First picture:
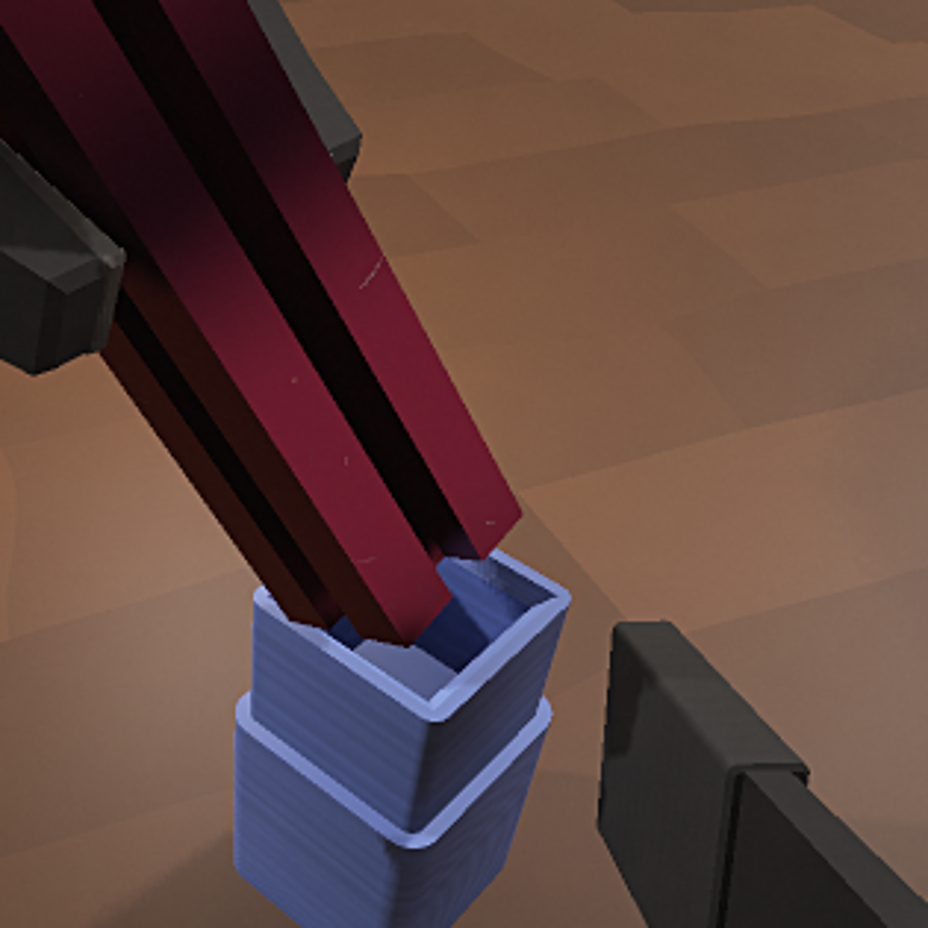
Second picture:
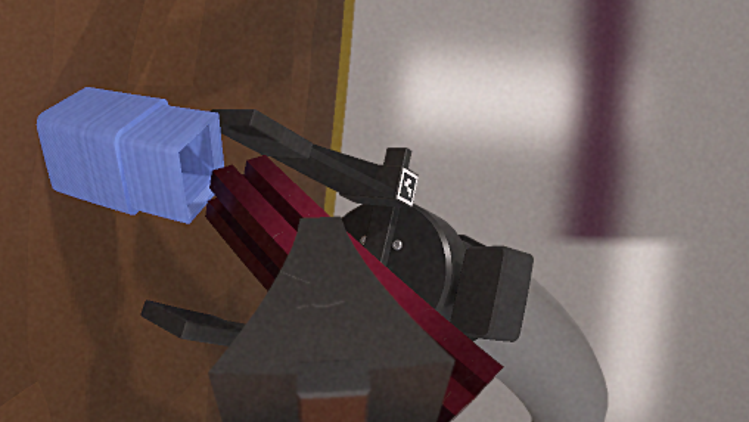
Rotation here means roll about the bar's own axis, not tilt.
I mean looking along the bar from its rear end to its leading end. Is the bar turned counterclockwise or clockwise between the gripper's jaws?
clockwise
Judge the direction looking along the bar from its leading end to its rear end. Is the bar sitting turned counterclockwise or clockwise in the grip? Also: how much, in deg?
counterclockwise, 8°
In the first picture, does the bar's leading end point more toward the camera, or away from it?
away
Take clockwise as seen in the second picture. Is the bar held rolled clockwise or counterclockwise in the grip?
clockwise
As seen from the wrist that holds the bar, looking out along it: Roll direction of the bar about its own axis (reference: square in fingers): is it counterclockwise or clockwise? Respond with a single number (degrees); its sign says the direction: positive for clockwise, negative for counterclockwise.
8
